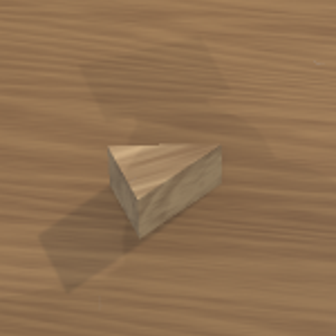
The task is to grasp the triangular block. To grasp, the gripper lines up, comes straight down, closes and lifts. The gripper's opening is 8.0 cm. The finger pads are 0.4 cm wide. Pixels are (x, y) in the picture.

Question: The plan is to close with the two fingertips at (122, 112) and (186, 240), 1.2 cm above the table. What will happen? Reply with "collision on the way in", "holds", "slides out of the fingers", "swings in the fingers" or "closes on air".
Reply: holds
